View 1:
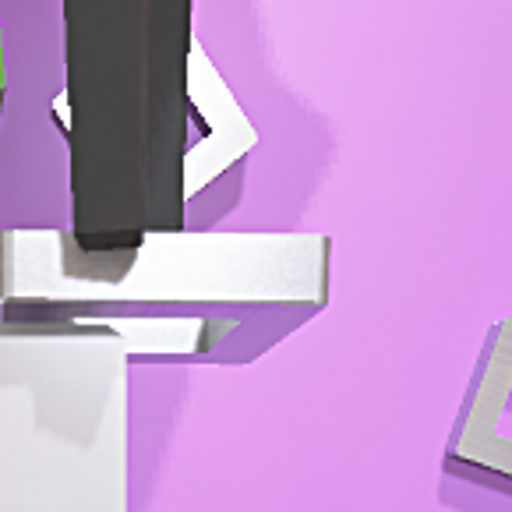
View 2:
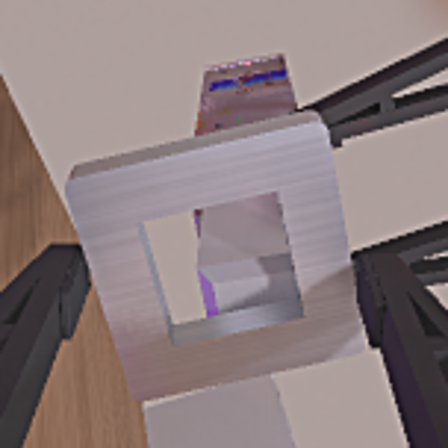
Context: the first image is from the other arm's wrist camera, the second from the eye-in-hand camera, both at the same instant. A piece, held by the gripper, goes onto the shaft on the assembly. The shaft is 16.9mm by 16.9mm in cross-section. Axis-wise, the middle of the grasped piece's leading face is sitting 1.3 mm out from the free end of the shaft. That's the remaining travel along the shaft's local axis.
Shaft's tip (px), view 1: [42, 338]
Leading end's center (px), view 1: [143, 337]
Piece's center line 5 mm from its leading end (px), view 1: [143, 291]
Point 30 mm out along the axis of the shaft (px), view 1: [42, 51]
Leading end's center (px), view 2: [221, 252]
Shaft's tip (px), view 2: [265, 317]
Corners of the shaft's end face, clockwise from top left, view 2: [212, 284], [304, 269], [316, 349], [229, 362]
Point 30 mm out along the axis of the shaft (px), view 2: [274, 443]
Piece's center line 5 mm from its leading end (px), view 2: [222, 267]
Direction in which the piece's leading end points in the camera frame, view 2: [-0.05, -0.43, 0.90]
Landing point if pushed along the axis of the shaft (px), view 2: [221, 249]
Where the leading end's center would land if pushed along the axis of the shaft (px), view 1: [142, 348]
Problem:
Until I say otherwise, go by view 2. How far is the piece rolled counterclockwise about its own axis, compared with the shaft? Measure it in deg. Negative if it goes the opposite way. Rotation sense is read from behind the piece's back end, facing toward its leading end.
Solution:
3
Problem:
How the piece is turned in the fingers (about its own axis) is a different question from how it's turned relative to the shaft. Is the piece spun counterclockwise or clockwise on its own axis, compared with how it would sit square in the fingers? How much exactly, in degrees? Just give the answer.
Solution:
15° counterclockwise
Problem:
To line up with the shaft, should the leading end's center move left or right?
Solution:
Right
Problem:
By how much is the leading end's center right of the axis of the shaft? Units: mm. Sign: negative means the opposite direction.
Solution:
-6.0
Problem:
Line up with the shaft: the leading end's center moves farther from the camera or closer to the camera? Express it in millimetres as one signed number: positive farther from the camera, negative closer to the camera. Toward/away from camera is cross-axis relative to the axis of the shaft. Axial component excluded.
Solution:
10.6
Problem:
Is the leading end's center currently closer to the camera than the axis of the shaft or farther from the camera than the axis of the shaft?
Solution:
Closer
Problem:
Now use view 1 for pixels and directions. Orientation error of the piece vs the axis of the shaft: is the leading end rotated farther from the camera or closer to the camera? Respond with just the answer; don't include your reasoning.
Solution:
Farther
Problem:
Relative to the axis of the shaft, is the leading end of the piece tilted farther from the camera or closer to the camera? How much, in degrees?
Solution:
3° farther
